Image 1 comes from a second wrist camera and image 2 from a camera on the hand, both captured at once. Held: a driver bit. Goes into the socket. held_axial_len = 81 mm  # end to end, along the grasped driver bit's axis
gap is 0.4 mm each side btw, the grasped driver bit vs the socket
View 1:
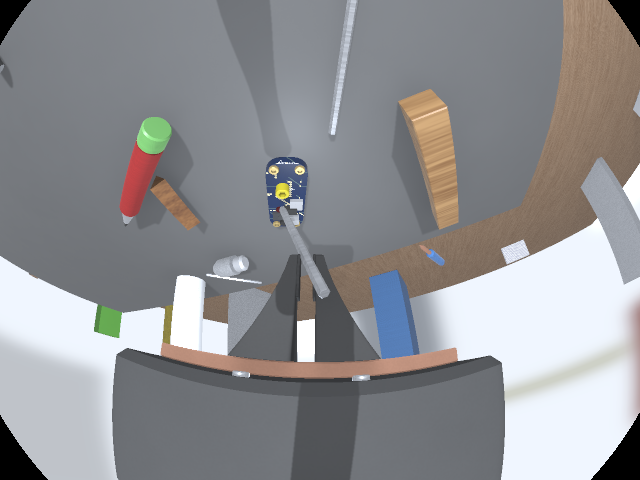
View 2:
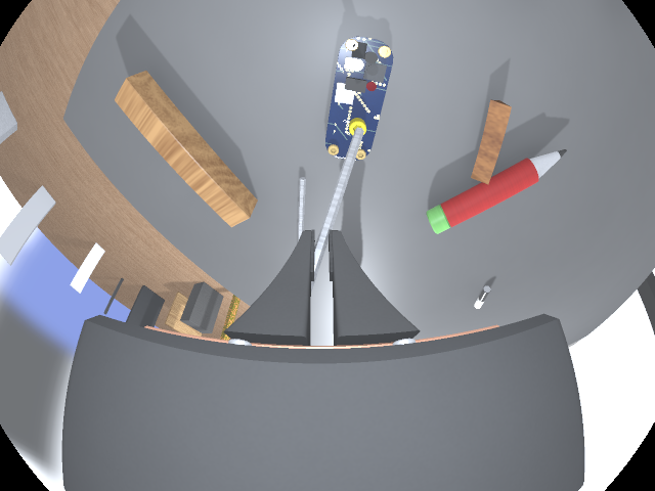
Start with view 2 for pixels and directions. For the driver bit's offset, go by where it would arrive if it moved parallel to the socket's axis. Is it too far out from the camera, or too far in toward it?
Too far in toward the camera, 3.0 mm.

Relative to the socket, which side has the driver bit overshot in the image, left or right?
Right

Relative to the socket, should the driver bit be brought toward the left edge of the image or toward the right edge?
It should be brought toward the left edge.

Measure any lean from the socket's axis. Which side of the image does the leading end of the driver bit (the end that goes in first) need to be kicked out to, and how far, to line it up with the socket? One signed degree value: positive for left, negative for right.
20°

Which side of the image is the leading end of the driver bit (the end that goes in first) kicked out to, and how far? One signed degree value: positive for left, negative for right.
-20°

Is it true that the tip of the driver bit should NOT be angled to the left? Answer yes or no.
no

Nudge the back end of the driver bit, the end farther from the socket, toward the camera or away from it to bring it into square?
Toward the camera

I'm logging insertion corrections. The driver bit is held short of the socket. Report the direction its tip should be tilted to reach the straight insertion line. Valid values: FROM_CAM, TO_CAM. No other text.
FROM_CAM
